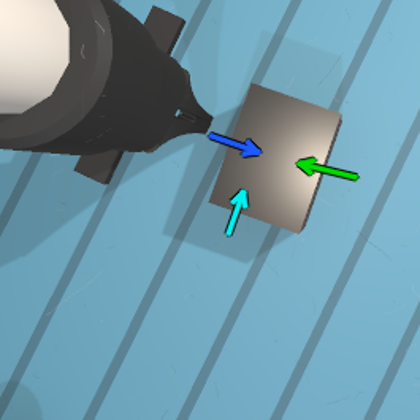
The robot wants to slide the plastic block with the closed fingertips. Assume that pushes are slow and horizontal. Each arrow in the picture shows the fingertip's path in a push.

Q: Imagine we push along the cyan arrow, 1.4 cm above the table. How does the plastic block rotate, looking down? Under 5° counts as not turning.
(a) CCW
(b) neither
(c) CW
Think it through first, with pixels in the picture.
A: The push goes from [228, 233] to [243, 192].
In the picture, it goes mostly up.
The center of mass is at [280, 159].
The push's line passes left of the center of mass.
Pushing up, left of the center of mass, turns it clockwise.
Answer: c
